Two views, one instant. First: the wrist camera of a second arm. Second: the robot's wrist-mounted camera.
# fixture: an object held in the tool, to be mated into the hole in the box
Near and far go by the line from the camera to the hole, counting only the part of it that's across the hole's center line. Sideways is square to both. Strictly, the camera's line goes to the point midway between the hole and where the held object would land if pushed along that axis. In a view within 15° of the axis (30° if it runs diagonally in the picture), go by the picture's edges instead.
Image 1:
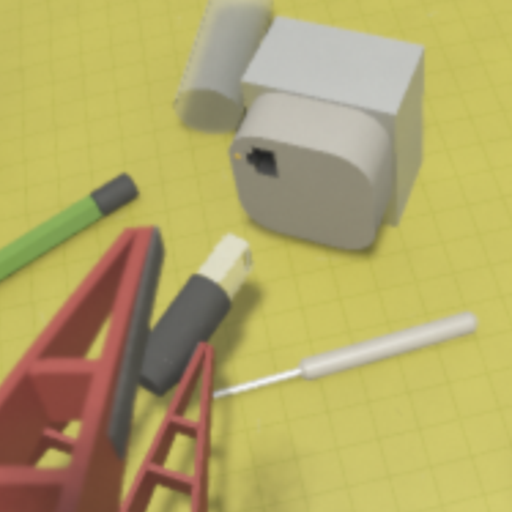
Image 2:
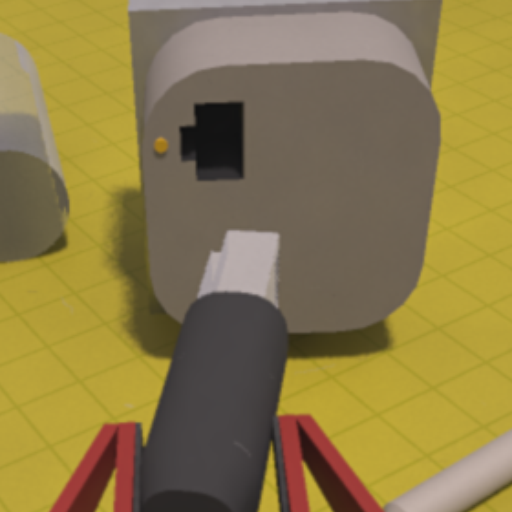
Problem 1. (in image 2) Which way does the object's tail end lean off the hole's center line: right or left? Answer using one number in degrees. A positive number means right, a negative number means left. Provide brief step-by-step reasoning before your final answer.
Tip at [253, 269]
30 mm back along its center line: [216, 420]
If it were straight, that would be at [268, 420]
The difference has a component of 51.8 px left
At about 9.03 px/mm, that's 51.8 / 9.03 = 5.7 mm
Its tail end leans asin(5.7 / 30) = 11° that way, so its tip points right
=> -11
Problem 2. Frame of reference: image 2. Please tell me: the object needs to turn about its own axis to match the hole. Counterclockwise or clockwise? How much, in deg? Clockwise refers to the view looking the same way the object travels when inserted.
Clockwise, 1 degree
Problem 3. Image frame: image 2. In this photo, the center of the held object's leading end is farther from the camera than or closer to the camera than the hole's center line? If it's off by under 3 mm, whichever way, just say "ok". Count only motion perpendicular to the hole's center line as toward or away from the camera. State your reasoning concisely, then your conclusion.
Image 2: tip at [253, 269], hole at [219, 142]
Image 1: tip at [242, 249], hole at [265, 162]
Let g be the gap along the axis, d the offset away from image 2's camera, and s the offset to the right in image 2
s ≈ 3.2 mm
In image 2 it looks 16.1 mm out along the axis: 0.45 g + 0.89 d - 0.02 s = 16.1
In image 1 it looks 24.2 mm out along the axis: 0.83 g + 0.5 d - 0.25 s = 24.2
Solving: g = 27.6 mm, d = 4.2 mm
=> Farther
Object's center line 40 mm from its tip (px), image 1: [160, 363]
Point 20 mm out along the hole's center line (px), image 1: [238, 216]
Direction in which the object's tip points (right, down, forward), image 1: [0.48, -0.75, 0.46]
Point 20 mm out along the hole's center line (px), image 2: [224, 213]
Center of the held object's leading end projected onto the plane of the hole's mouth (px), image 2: [243, 167]
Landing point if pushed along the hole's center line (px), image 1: [277, 173]
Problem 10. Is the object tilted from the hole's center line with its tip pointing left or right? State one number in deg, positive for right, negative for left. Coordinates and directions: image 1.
10
